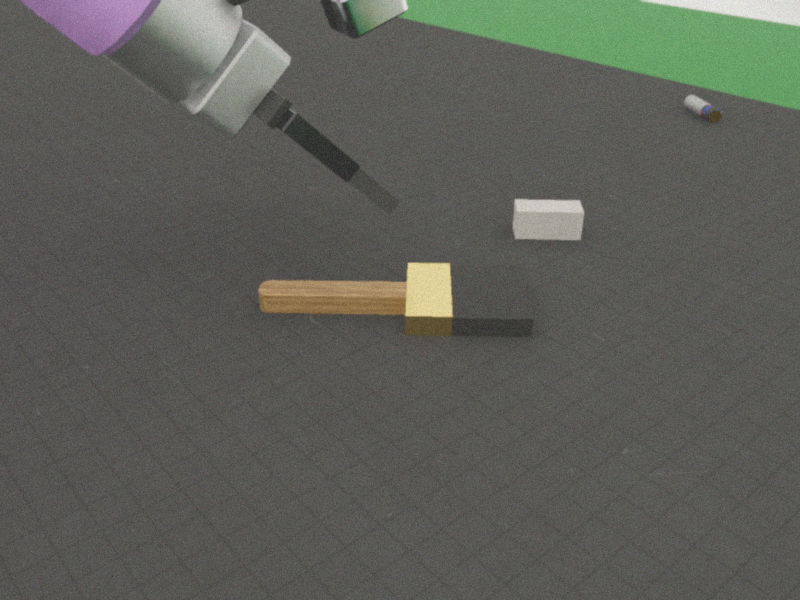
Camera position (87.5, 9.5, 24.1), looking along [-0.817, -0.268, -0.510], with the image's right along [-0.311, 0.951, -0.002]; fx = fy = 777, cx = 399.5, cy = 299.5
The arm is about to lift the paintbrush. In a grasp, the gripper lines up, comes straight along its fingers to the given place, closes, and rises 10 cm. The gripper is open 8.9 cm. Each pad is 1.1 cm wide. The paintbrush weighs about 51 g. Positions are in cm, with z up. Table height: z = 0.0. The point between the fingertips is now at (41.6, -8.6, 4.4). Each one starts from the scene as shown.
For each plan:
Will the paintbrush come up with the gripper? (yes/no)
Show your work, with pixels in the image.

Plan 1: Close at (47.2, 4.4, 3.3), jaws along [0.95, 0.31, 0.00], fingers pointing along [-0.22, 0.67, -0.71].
Open fingertips: (545, 296) and (522, 225)
Their height above the table: 3.3 cm
Way in: clear.
Between the pads: nothing. They close 2.4 cm to the side of it.
Answer: no

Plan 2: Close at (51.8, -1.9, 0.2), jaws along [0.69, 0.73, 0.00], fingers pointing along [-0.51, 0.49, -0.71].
Open fingertips: (370, 292) and (445, 366)
Their height above the table: 0.2 cm
Way in: a finger hits the paintbrush at (343, 284).
Answer: no

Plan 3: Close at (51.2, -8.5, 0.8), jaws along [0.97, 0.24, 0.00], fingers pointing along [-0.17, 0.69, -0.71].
Open fingertips: (289, 334) and (316, 258)
Their height above the table: 0.8 cm
Way in: clear.
The fingers overlap it by 1.0 cm from their tips.
Width at the pads: 1.8 cm
Once gripped, the pads press on it head-on.
Weight: about 51 g
Center of mass: (423, 298)
The pads can hold that.
Answer: yes

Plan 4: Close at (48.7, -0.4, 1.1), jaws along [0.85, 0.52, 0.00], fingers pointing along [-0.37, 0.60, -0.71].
Open fingertips: (425, 256) and (468, 330)
Their height above the table: 1.1 cm
Way in: clear.
The fingers overlap it by 0.8 cm from their tips.
Width at the pads: 6.7 cm
Once gripped, the pads press on it about 20° from head-on.
Weight: about 51 g
Center of mass: (423, 298)
The pads can hold that.
Answer: yes

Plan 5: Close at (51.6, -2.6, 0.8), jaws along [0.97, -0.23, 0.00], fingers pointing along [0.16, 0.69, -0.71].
Open fingertips: (350, 349) and (433, 280)
Their height above the table: 0.8 cm
Way in: a finger hits the paintbrush at (418, 269).
Answer: no

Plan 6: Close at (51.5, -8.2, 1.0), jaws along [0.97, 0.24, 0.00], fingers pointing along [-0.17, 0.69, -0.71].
Open fingertips: (290, 335) and (317, 259)
Their height above the table: 1.0 cm
Way in: clear.
The fingers overlap it by 0.8 cm from their tips.
Width at the pads: 1.8 cm
Once gripped, the pads press on it about 5° from head-on.
Weight: about 51 g
Center of mass: (423, 298)
The pads can hold that.
Answer: yes
